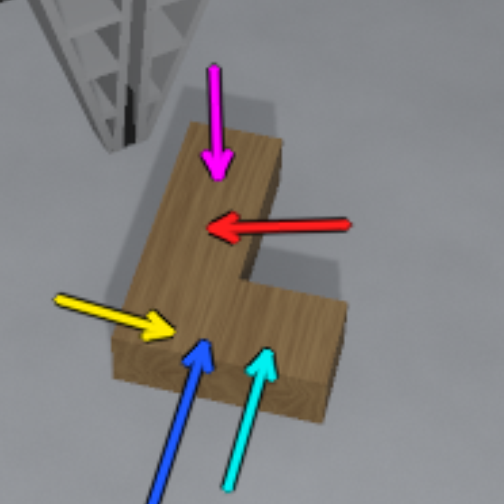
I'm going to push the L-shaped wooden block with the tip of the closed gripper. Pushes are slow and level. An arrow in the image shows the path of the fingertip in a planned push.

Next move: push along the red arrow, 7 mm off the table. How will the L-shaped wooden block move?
It slides, and turns counterclockwise by about 30° (seen from above).
